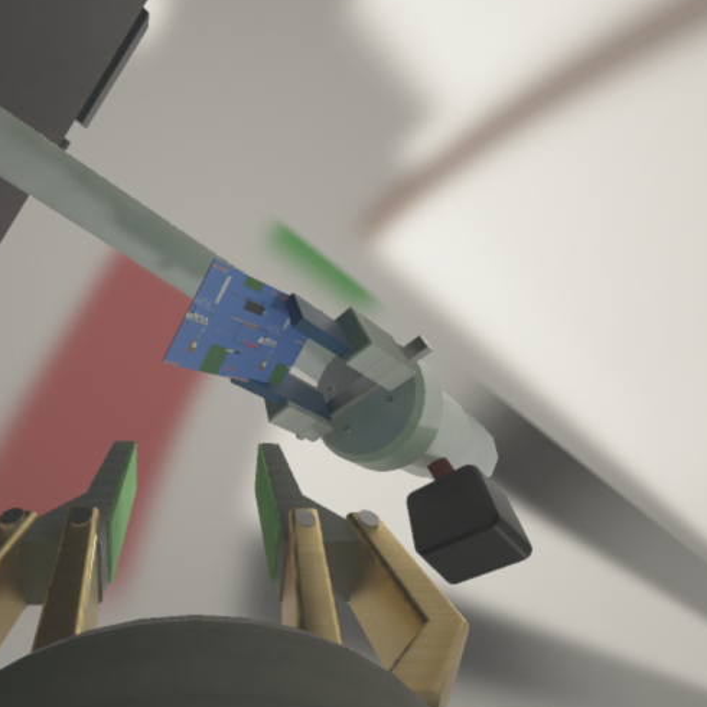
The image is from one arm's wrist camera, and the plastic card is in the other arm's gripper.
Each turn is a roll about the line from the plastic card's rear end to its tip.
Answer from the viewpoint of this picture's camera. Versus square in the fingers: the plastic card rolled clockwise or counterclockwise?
Counterclockwise

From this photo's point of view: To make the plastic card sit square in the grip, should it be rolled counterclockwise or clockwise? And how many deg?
24 degrees clockwise

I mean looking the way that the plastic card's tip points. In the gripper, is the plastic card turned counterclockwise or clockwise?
Clockwise
